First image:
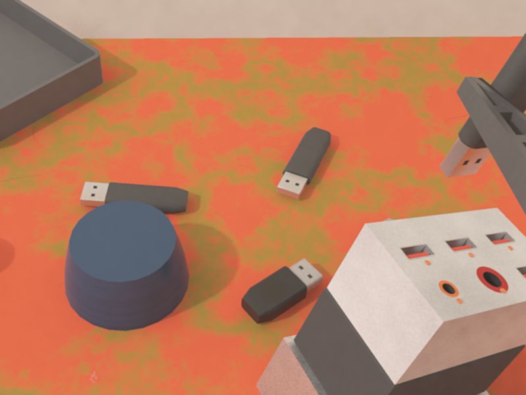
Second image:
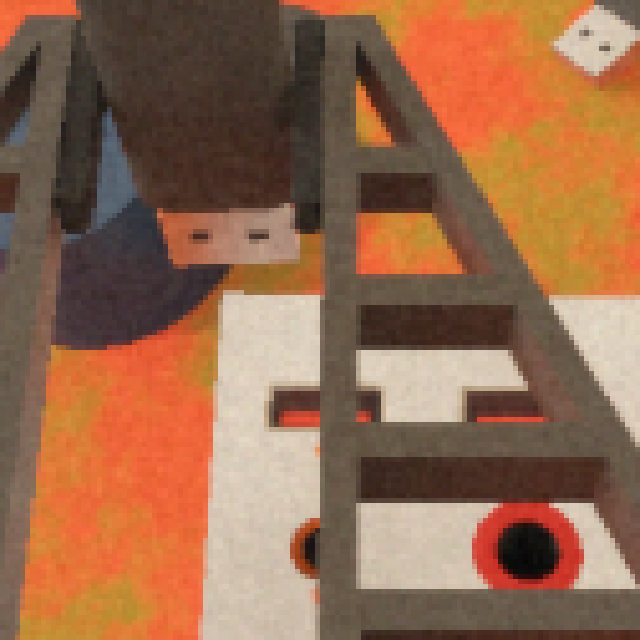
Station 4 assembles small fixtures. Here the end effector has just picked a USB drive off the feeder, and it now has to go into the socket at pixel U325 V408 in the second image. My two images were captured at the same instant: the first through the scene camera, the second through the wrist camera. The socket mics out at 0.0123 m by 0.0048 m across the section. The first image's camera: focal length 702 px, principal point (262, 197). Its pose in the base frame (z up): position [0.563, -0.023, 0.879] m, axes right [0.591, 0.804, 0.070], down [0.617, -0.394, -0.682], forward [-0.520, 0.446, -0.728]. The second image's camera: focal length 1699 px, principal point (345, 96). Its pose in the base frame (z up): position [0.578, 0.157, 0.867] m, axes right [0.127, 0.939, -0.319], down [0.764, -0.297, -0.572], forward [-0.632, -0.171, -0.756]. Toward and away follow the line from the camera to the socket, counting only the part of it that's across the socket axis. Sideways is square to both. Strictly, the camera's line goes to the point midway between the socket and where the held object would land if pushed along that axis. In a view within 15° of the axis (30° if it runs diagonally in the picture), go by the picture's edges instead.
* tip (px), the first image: (457, 170)
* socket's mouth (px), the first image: (417, 251)
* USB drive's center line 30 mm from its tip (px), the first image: (514, 88)
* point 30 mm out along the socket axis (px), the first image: (464, 181)
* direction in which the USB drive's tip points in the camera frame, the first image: [-0.33, 0.69, 0.64]
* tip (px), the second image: (237, 244)
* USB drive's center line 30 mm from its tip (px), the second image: (194, 65)
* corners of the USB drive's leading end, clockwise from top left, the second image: (175, 225), (300, 221), (300, 263), (173, 267)
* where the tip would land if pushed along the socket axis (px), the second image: (253, 411)
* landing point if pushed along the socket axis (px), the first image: (401, 255)
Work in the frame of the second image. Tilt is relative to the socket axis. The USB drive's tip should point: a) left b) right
a
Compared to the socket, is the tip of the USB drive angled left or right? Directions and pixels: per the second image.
Right.
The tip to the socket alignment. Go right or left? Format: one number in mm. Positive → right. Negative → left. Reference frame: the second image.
8.0
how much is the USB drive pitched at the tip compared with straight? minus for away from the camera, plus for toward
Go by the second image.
-3°
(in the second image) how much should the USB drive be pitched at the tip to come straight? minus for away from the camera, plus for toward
+3°
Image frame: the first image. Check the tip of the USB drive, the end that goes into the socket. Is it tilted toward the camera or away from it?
Away from it
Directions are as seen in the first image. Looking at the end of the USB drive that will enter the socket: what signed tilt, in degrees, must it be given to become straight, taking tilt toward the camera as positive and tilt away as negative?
5°
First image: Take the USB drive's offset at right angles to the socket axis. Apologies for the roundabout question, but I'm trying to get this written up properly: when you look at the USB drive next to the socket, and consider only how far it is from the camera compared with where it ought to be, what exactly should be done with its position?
Move it farther from the camera
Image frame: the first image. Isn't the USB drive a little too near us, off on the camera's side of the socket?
Yes
